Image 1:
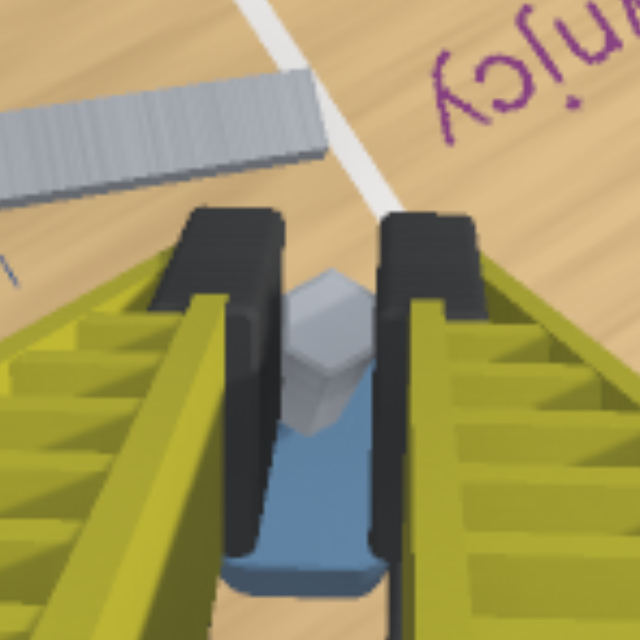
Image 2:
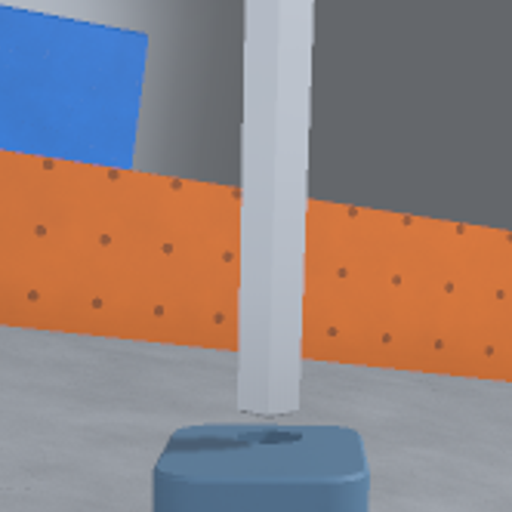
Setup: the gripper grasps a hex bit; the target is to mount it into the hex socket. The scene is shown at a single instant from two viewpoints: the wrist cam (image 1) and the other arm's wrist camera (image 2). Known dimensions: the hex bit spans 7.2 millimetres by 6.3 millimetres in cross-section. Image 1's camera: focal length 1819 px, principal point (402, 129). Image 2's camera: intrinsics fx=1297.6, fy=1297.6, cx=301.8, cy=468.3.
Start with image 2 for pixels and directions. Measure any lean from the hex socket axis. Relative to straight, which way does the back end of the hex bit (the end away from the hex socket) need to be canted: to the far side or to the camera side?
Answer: Far side
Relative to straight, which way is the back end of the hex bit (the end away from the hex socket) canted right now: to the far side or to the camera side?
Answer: Camera side
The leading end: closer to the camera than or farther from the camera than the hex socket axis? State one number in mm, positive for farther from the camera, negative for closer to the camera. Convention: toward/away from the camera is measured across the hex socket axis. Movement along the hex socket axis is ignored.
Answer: -2.4
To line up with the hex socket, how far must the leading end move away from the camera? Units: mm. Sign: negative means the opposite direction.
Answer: 2.4
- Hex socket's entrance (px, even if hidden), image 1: (309, 389)
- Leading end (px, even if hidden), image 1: (308, 403)
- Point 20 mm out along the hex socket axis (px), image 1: (308, 343)
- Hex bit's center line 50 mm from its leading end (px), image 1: (319, 362)
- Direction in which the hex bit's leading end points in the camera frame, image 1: [-0.07, 0.21, 0.97]
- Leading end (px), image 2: (268, 408)
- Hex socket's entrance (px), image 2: (269, 437)
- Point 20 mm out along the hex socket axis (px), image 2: (269, 246)
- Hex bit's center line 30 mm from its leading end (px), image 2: (276, 110)
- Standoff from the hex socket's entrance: 3.5 mm
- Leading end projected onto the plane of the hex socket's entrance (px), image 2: (268, 441)
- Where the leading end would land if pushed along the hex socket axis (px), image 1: (308, 411)
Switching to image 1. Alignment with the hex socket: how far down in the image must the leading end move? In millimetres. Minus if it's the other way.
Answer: -2.4
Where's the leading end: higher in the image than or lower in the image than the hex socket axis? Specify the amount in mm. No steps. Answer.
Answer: Lower, 2.4 mm
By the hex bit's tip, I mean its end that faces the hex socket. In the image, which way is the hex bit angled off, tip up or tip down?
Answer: Tip up
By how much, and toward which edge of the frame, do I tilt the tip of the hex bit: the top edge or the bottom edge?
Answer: 9.0° toward the bottom edge
